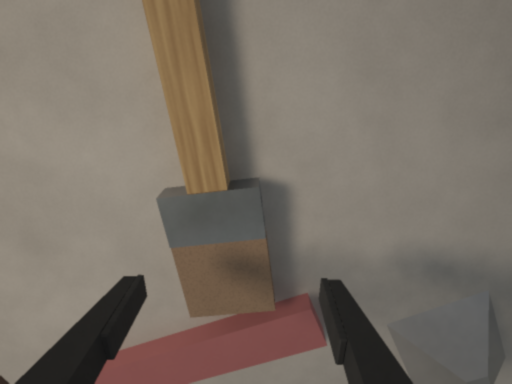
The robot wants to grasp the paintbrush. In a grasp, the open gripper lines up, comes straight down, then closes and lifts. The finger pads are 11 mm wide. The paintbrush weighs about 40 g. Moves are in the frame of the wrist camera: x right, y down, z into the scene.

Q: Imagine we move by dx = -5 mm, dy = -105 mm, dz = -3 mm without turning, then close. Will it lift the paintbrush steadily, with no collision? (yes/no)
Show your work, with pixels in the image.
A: Open fingertips: (128, 8) and (306, 9)
Their height above the table: 4 mm
Way in: clear.
The fingers overlap it by 8 mm from their tips.
Width at the pads: 17 mm
Once gripped, the pads press on it head-on.
Weight: about 40 g
Center of mass: (212, 202), 79 mm horizontally from the middle of where it's gripped
The pads can hold that.
Answer: yes

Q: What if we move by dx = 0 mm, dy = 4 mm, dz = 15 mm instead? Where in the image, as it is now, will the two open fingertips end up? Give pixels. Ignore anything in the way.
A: (159, 283) and (311, 285)
